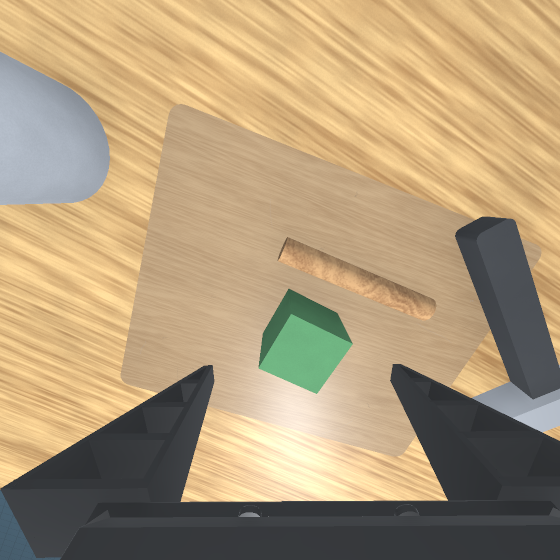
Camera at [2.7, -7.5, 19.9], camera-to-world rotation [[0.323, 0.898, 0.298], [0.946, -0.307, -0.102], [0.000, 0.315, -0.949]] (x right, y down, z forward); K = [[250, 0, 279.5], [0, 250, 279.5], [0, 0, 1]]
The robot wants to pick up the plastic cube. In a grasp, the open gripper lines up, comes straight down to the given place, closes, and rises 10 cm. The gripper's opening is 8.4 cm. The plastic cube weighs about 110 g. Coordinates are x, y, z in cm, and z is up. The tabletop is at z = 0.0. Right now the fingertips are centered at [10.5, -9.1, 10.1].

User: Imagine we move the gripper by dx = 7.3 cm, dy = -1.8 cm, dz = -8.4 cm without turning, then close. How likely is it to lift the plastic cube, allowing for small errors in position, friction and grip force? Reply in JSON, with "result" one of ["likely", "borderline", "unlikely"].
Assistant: {"result": "unlikely"}

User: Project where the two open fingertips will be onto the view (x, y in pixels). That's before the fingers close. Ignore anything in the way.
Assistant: [252, 380] and [346, 379]

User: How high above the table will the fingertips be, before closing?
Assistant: 1.7 cm

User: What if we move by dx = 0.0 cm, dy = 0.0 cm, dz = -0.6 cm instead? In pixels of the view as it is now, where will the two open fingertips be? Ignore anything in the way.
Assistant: [216, 364] and [385, 363]

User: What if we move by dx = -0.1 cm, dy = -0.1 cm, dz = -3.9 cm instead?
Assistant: [227, 329] and [363, 328]
